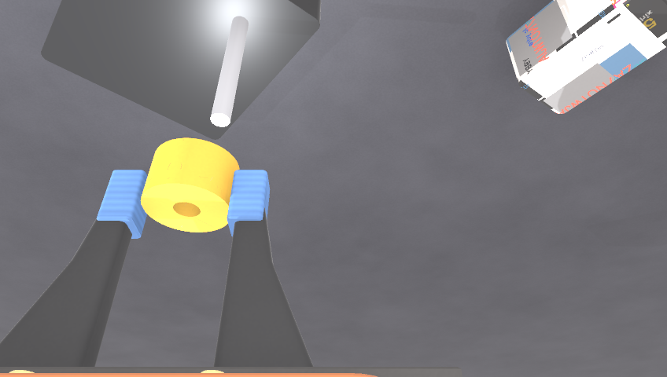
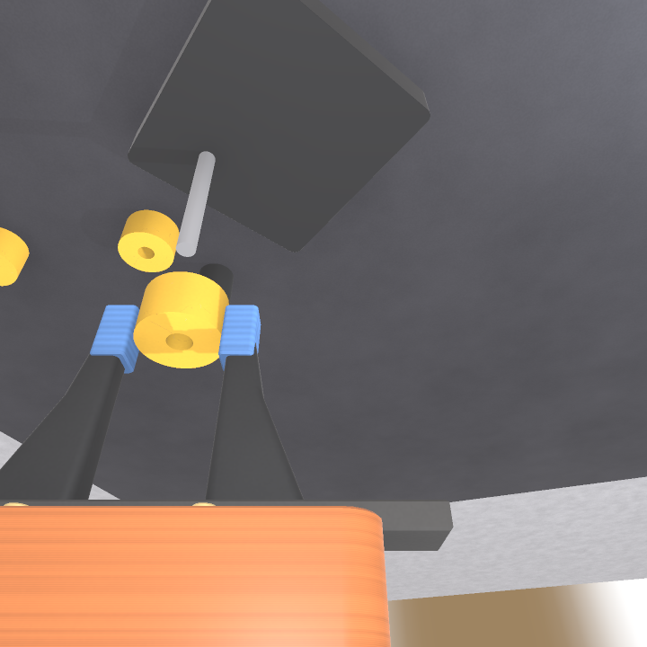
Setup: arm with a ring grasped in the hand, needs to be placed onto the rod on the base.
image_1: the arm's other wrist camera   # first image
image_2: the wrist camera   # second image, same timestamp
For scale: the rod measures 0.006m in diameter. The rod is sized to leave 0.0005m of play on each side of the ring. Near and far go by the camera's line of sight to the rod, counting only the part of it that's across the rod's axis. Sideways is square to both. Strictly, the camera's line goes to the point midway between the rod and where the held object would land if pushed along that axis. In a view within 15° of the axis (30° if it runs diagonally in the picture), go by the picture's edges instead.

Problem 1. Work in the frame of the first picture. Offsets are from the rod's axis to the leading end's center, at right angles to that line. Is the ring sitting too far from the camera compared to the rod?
No
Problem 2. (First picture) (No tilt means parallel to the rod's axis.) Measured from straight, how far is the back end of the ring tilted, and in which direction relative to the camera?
2°, away from the camera
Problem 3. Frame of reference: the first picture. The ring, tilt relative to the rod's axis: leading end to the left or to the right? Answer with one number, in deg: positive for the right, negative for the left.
1
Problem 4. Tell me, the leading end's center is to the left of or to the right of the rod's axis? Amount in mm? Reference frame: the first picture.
3.6 mm left
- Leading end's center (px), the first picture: (197, 164)
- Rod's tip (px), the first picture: (220, 120)
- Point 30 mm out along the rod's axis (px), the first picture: (204, 198)
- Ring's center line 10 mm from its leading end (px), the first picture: (190, 193)
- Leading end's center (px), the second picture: (187, 301)
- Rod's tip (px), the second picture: (185, 249)
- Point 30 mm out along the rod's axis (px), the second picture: (168, 324)
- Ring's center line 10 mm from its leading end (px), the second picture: (182, 327)
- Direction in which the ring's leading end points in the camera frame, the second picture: [-0.04, -0.75, 0.66]
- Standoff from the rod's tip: 19.7 mm
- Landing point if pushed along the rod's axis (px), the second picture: (197, 254)
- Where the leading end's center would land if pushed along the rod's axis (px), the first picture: (208, 115)
